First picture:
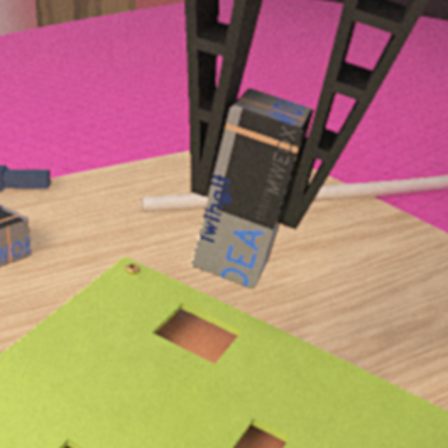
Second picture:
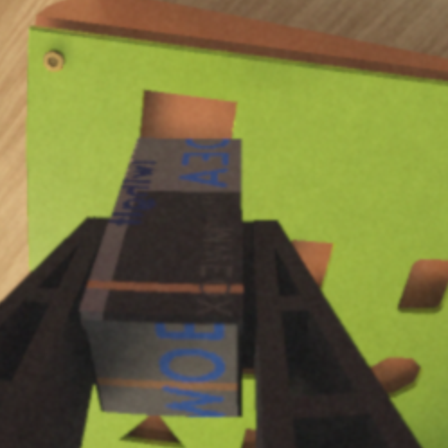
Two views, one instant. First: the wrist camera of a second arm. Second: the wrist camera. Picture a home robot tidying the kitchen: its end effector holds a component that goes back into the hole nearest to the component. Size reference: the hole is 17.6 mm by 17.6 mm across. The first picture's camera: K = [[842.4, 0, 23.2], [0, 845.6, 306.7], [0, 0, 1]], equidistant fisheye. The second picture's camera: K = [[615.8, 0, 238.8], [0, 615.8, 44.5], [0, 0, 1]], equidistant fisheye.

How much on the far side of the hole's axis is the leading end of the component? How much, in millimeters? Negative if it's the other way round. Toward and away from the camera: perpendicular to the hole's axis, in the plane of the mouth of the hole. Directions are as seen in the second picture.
-3
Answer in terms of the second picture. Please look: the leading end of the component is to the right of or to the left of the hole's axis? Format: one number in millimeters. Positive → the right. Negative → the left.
2
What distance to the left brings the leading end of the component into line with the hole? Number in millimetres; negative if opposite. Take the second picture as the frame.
2
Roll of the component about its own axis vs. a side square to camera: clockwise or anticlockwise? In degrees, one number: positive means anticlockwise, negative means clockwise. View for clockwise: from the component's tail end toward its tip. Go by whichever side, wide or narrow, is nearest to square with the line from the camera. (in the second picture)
8.8
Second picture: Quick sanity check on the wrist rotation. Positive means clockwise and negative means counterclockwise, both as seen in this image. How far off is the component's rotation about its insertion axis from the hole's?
-8.1°
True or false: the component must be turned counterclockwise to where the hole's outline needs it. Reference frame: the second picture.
False
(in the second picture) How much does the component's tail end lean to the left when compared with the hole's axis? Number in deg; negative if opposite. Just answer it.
0.0
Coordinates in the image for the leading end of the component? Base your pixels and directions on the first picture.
x=230, y=264
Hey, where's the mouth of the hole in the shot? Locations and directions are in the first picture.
x=198, y=331
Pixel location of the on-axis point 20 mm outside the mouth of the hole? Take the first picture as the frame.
x=217, y=264
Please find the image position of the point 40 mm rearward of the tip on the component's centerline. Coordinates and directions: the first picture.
x=273, y=109
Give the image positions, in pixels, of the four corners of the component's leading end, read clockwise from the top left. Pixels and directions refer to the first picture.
x=210, y=240, x=265, y=261, x=252, y=289, x=193, y=267
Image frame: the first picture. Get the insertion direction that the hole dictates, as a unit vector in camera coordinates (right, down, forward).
[-0.12, 0.80, 0.58]
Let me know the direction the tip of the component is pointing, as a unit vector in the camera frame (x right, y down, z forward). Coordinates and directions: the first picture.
[-0.12, 0.80, 0.58]
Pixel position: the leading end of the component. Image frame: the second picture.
x=191, y=181
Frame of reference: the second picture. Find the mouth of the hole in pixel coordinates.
x=185, y=138
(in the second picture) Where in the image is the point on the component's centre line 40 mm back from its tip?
x=165, y=369
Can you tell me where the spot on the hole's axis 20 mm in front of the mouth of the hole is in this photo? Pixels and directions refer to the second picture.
x=175, y=192
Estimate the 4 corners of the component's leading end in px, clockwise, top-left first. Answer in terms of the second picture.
x=142, y=139, x=237, y=140, x=237, y=220, x=148, y=219
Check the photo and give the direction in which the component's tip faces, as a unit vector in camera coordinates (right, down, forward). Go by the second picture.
[0.00, -0.29, 0.96]
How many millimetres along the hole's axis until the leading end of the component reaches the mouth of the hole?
20 mm
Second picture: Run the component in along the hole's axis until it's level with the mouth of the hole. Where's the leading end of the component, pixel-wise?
x=198, y=128
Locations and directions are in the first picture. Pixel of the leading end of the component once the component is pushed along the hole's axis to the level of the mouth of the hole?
x=210, y=331
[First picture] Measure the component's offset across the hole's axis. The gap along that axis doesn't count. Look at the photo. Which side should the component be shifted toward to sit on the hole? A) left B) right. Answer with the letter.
A
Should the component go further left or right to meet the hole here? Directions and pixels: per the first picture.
left
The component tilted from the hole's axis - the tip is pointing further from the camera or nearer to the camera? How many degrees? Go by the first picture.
0.0°
